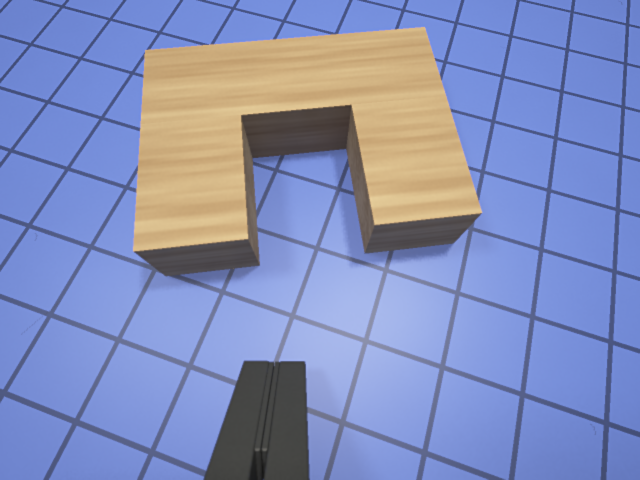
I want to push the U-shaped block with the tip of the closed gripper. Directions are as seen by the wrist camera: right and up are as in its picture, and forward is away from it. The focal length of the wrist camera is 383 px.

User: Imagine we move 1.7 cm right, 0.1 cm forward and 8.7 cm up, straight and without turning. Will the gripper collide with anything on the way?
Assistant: No

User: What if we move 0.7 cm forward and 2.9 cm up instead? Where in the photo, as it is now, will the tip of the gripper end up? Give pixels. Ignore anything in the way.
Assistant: (278, 257)
